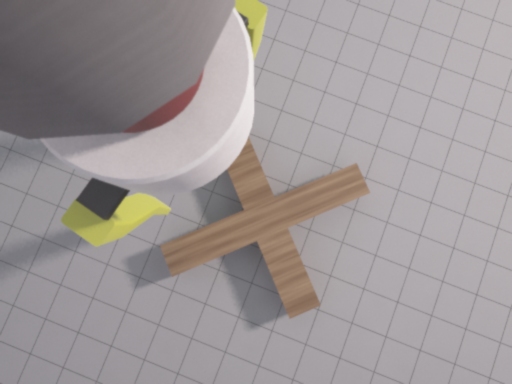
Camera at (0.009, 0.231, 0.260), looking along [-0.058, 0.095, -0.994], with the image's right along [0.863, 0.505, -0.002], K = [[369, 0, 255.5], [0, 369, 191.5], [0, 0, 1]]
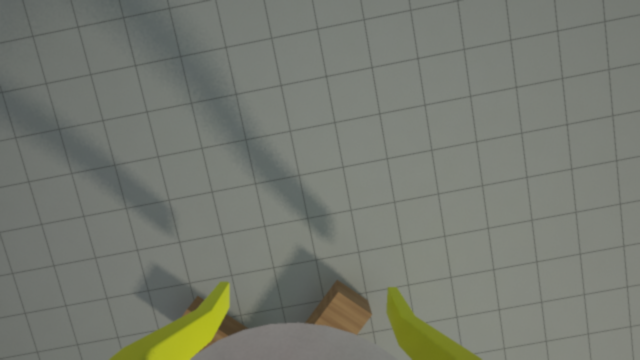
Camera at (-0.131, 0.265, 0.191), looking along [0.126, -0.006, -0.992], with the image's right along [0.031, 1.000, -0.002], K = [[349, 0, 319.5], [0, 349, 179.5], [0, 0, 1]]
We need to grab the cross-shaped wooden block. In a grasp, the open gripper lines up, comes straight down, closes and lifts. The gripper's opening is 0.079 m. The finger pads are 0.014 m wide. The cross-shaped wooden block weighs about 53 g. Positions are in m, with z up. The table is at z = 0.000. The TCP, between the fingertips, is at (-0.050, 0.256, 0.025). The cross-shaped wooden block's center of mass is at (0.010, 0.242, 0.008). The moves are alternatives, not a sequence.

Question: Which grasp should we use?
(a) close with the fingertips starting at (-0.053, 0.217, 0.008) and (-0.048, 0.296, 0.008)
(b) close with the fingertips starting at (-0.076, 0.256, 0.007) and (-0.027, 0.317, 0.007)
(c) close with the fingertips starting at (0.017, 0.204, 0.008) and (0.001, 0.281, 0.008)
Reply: (c)
